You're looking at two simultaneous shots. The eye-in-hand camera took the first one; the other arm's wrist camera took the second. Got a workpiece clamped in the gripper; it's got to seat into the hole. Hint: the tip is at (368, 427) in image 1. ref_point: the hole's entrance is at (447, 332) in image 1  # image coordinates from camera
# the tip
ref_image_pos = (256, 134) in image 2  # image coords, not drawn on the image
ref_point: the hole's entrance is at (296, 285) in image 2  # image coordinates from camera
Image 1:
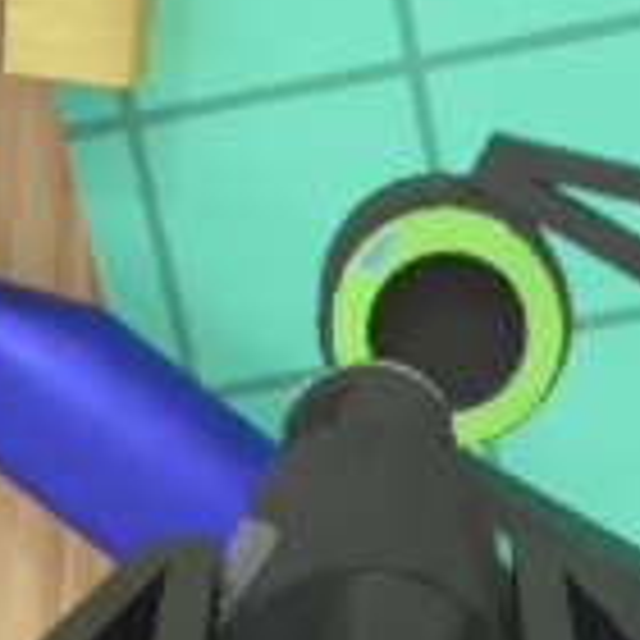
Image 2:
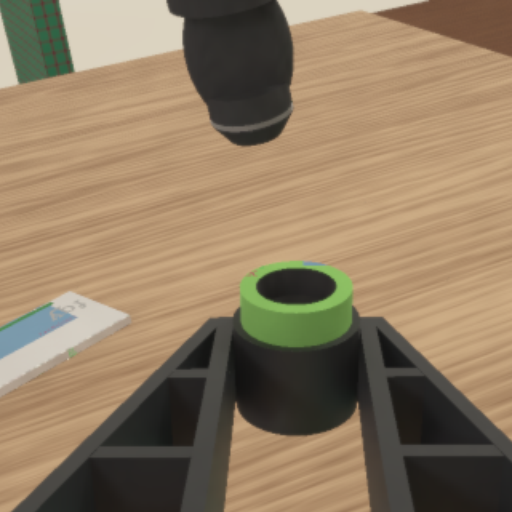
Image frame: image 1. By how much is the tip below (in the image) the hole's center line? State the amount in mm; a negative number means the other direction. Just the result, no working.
3.4
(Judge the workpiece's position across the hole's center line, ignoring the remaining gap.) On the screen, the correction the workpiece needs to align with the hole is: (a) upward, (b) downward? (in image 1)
(a) upward
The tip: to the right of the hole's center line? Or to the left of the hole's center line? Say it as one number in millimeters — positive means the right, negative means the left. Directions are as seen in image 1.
-6.9
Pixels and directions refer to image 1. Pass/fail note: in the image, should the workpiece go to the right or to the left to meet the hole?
To the right
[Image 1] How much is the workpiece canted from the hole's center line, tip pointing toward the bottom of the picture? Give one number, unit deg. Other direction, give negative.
-11
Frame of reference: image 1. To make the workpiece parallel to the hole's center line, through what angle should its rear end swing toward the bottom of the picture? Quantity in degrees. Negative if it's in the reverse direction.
-11
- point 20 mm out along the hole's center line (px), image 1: (456, 371)
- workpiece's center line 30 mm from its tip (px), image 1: (367, 589)
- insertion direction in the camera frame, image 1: [-0.04, -0.29, 0.96]
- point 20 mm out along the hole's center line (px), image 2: (295, 175)
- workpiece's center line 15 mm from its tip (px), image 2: (237, 42)
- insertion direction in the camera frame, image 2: [0.00, 0.84, 0.55]
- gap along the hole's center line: 25.4 mm
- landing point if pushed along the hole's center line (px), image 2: (260, 274)
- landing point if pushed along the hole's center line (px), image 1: (367, 372)
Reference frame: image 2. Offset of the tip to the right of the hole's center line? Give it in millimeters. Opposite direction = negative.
-6.3
